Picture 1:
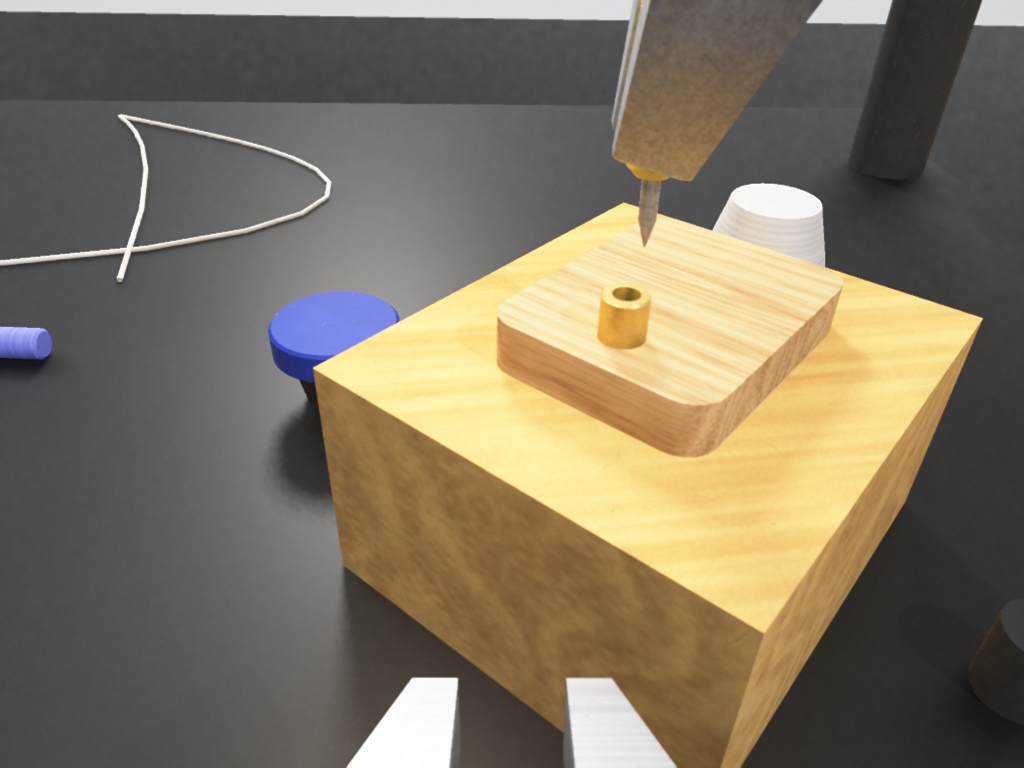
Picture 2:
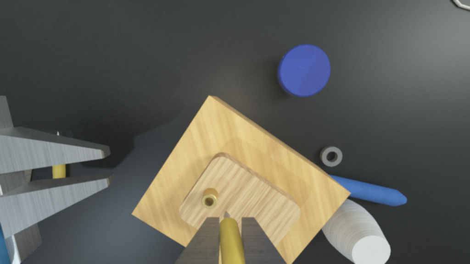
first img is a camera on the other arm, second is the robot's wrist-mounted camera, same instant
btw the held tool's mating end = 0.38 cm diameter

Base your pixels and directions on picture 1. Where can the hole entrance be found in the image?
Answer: (626, 294)

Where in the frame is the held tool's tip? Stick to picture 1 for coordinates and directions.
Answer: (644, 246)

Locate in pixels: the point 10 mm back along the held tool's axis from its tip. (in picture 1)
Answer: (649, 199)

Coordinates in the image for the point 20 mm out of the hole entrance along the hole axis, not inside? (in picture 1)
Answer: (637, 200)

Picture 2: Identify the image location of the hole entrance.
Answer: (209, 201)

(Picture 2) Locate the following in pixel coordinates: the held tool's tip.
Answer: (226, 211)

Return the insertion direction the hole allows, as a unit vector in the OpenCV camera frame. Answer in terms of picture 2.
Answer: [0.02, -0.17, 0.98]

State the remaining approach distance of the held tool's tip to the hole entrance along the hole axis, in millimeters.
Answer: 5.4 mm

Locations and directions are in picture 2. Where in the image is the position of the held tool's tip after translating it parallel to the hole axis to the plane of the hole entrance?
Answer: (226, 206)

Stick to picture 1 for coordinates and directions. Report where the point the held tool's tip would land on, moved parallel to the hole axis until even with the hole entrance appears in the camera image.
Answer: (641, 269)

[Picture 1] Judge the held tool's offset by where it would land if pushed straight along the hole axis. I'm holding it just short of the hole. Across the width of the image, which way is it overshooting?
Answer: To the right.

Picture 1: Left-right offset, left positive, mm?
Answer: -2.4 mm

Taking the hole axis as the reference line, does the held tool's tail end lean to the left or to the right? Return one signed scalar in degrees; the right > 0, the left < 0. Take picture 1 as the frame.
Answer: -1

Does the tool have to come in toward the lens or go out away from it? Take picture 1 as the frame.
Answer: in

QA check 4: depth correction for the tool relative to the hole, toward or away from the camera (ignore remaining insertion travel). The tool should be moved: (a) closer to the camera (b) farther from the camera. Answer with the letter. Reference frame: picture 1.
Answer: a

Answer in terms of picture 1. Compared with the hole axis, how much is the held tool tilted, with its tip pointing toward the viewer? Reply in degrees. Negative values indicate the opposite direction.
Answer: 7

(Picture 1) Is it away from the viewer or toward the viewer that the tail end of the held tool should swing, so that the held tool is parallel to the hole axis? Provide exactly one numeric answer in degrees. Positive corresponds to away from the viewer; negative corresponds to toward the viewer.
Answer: -7

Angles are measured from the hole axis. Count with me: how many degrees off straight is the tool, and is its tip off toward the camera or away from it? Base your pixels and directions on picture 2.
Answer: 2 degrees, away from the camera.
